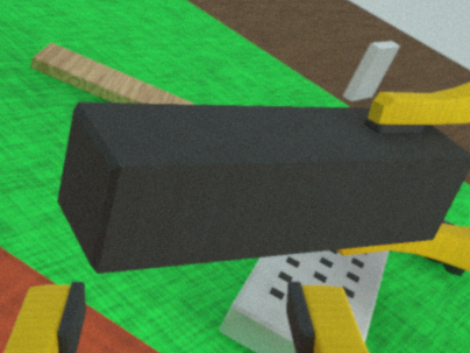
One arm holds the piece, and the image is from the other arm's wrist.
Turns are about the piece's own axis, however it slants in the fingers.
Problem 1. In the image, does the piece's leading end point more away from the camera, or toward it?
toward
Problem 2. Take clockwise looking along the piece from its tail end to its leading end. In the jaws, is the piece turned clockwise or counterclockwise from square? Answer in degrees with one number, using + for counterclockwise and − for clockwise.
7
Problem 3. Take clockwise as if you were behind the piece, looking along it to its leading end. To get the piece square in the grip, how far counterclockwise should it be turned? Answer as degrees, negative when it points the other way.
-7
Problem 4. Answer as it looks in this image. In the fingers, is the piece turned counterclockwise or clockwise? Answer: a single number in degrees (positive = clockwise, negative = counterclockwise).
7
